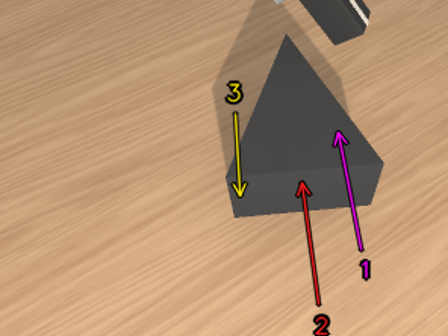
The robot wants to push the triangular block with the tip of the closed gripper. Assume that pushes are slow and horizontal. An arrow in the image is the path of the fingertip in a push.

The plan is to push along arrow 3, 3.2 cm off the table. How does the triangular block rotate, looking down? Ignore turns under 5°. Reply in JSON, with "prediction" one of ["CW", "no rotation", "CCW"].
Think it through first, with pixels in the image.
The push goes from (235, 113) to (240, 195).
In the image, it goes mostly down.
The center of mass is at (297, 142). Projected to the push's height, it's at (298, 126).
The push's line passes left of the center of mass.
Pushing down, left of the center of mass, turns it counterclockwise.
Answer: {"prediction": "CCW"}
